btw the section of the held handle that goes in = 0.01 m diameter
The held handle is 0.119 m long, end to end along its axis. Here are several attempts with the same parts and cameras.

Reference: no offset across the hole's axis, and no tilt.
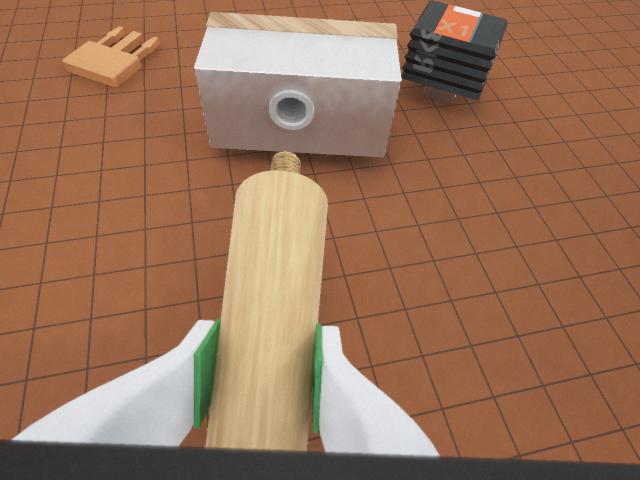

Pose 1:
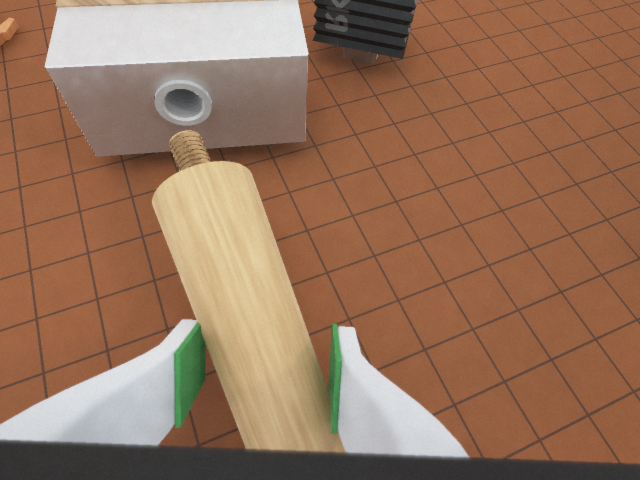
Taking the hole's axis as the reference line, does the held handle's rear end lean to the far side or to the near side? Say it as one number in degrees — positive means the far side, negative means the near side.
5.0
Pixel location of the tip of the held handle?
(185, 140)
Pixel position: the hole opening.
(183, 105)
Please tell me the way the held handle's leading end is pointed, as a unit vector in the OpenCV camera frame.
[-0.39, -0.87, 0.31]

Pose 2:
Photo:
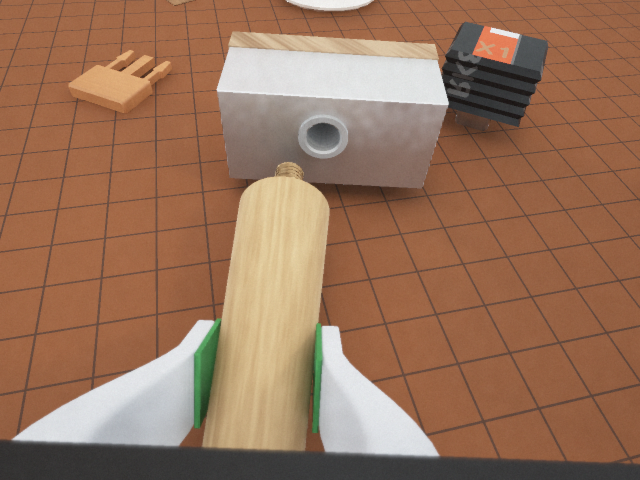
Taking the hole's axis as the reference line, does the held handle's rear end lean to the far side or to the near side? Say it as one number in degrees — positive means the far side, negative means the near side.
-1.0
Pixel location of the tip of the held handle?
(289, 172)
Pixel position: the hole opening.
(323, 138)
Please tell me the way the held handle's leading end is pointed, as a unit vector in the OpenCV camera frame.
[0.04, -0.77, 0.64]

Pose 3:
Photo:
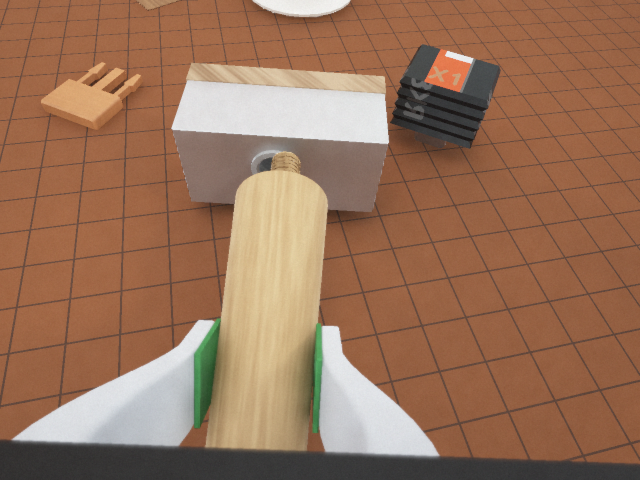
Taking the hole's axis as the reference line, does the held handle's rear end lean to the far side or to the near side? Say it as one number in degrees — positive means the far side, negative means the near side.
0.0
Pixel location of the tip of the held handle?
(286, 161)
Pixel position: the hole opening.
(274, 170)
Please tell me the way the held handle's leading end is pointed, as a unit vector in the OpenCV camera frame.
[0.03, -0.82, 0.57]

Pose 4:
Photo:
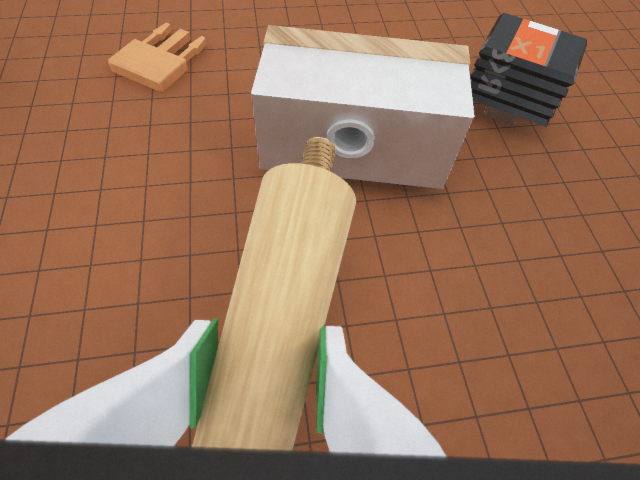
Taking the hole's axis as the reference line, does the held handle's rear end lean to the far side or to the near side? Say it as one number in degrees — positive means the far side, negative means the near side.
4.8
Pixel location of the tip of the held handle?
(321, 147)
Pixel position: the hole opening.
(350, 141)
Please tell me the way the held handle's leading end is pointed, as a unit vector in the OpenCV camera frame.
[0.20, -0.87, 0.45]

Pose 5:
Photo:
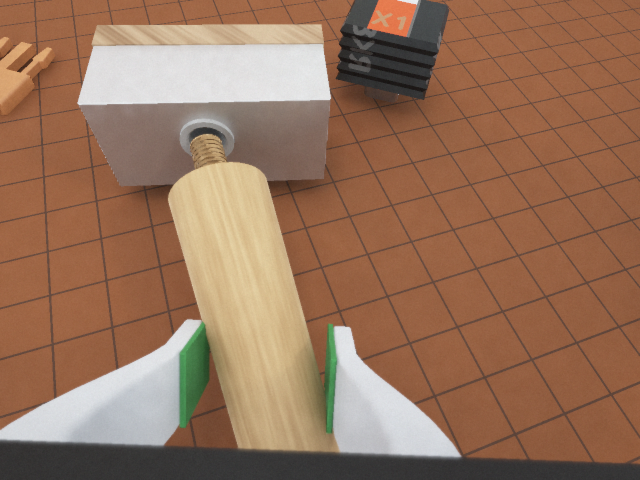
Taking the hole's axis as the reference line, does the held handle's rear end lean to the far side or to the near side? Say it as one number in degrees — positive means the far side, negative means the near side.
3.8
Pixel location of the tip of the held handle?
(205, 144)
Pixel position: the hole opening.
(207, 142)
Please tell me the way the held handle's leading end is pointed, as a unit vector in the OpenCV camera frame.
[-0.32, -0.87, 0.38]

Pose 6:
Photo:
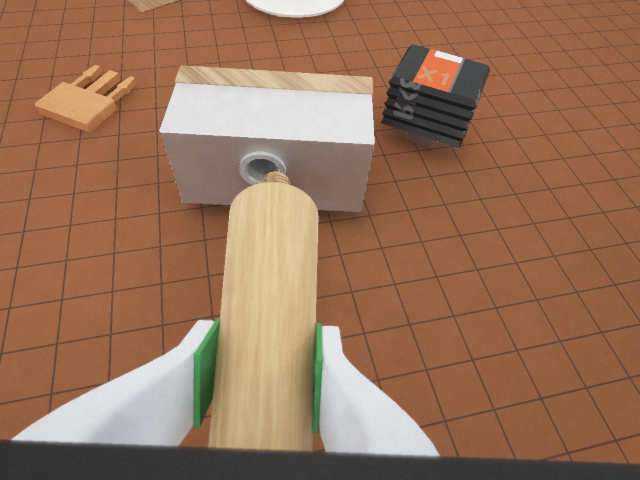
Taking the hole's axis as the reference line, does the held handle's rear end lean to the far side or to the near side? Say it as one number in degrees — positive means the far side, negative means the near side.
-9.1
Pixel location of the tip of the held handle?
(276, 182)
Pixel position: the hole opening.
(262, 171)
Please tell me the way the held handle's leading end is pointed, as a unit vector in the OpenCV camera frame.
[-0.04, -0.72, 0.69]

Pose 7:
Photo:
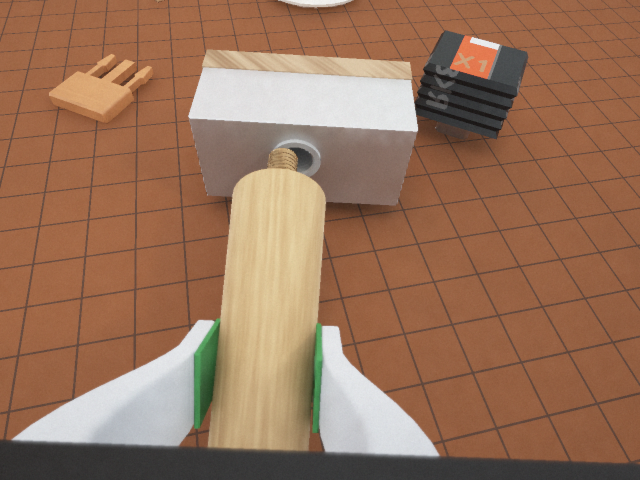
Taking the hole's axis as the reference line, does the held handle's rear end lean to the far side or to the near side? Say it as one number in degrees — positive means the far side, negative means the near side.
1.5
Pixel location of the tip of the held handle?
(283, 158)
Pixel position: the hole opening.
(295, 161)
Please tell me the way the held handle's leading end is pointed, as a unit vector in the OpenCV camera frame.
[0.01, -0.83, 0.55]
